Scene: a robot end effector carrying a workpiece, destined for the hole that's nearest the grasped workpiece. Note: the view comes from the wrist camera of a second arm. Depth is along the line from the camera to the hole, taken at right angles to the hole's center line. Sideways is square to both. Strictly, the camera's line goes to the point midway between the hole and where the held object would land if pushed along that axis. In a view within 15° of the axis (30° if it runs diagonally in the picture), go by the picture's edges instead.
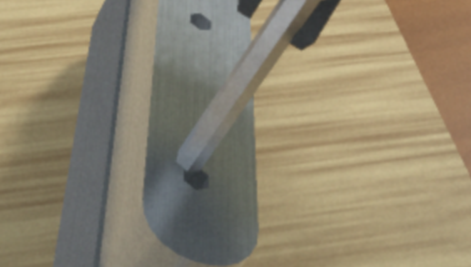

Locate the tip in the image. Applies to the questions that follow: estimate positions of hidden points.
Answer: (188, 161)
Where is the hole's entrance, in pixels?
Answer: (196, 178)
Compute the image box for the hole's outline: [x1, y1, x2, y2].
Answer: [183, 166, 209, 190]
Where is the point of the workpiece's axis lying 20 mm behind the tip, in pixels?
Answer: (236, 91)
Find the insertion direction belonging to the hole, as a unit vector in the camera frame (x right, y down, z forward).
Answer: [-0.44, 0.69, 0.58]
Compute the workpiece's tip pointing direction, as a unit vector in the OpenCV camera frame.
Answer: [-0.46, 0.67, 0.59]
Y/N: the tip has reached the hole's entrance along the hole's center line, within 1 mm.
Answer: Yes
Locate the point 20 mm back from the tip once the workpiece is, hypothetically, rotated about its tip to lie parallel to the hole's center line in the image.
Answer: (235, 89)
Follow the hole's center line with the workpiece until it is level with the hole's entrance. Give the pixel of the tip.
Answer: (187, 163)
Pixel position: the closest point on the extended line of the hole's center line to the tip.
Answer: (197, 176)
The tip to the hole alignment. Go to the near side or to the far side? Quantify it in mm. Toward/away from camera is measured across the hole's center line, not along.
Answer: 2 mm to the near side
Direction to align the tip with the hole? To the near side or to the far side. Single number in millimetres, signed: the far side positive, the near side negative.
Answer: -2
